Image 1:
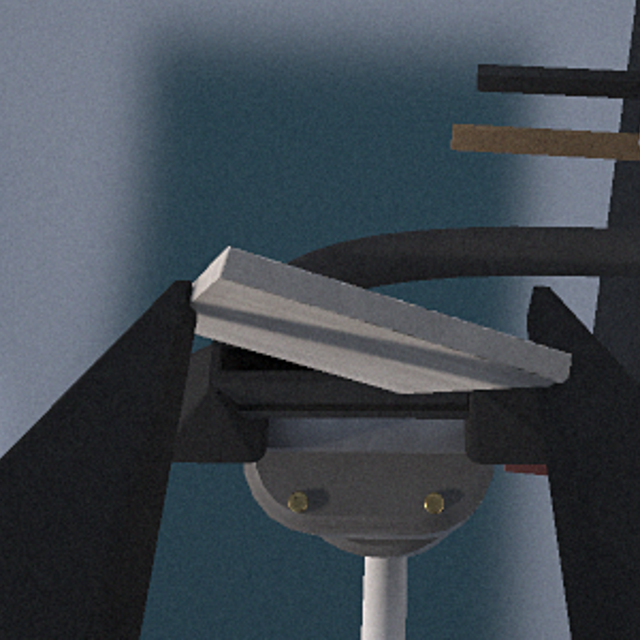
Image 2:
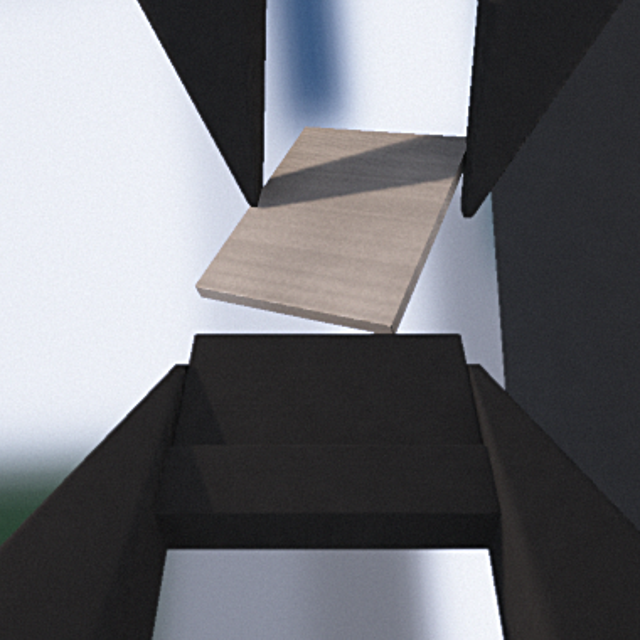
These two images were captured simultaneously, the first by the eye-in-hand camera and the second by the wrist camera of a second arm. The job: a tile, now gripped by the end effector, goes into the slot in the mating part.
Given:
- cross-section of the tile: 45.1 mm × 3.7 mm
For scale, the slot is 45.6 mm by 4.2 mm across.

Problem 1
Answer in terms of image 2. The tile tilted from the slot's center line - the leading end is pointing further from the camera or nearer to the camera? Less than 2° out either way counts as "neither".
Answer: further
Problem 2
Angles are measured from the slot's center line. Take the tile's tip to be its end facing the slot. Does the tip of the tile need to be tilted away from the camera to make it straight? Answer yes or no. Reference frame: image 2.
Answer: no
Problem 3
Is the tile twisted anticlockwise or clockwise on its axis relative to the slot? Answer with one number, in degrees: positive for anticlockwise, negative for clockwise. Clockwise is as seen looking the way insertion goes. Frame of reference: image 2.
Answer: -12.3
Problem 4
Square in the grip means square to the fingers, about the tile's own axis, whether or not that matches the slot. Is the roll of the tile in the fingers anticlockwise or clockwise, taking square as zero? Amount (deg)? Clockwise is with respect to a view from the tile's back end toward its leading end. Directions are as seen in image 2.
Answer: 13.2° clockwise
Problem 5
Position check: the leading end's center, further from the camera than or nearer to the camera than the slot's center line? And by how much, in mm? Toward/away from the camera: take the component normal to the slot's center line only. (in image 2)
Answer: 0.3 mm nearer
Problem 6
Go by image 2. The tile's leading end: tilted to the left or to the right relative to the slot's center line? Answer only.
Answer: left
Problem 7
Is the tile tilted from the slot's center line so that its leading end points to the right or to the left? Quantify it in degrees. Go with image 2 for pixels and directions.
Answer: 22.6° left
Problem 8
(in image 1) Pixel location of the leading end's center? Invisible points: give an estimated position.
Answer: (290, 350)
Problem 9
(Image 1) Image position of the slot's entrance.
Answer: (339, 358)
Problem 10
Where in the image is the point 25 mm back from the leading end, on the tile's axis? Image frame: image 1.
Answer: (328, 339)
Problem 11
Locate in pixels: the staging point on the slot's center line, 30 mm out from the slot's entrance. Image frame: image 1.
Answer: (320, 316)
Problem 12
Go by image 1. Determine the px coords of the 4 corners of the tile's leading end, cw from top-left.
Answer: (172, 304), (406, 373), (401, 393), (165, 325)
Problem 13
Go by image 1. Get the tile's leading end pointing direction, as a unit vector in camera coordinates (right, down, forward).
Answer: [-0.33, 0.32, 0.89]
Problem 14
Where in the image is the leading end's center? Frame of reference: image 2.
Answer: (287, 310)
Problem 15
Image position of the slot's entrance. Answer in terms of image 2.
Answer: (327, 348)
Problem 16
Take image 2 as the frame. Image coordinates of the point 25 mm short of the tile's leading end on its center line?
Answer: (335, 225)
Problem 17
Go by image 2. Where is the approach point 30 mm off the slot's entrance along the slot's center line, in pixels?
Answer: (327, 245)
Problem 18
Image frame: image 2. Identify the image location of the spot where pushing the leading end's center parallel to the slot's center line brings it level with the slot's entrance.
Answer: (285, 346)
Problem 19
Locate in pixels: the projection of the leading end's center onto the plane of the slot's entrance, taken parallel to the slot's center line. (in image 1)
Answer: (298, 361)
